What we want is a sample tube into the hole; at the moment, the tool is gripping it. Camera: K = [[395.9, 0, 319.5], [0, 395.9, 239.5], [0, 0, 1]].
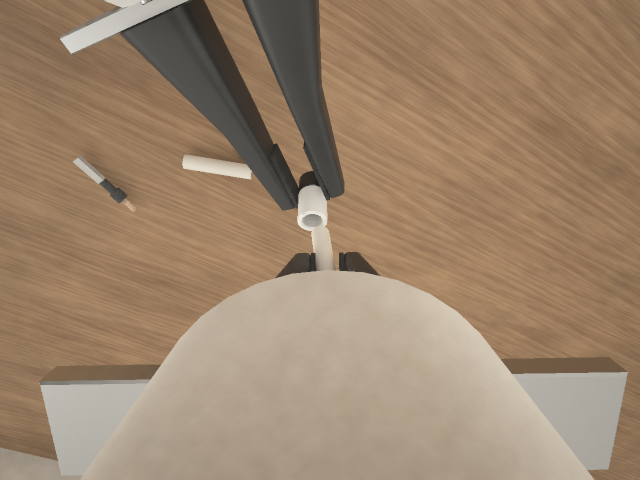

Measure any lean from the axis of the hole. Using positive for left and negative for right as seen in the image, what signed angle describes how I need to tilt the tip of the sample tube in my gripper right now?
-6°
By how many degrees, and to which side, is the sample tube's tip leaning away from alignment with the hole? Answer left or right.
6 degrees, left
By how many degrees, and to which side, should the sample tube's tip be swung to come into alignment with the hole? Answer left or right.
6 degrees, right
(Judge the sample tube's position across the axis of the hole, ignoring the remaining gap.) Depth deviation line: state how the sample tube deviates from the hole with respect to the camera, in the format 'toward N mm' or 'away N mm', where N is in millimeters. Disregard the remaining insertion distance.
away 5.9 mm
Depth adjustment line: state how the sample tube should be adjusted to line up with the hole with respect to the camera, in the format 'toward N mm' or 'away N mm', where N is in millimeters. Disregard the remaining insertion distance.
toward 5.9 mm
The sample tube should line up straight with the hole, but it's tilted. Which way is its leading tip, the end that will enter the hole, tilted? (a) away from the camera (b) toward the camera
a
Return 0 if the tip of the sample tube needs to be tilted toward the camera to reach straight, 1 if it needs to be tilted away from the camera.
0
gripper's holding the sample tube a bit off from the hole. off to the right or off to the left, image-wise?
to the right
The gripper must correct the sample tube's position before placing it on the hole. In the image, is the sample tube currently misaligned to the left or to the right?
To the right
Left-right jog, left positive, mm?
3.3 mm
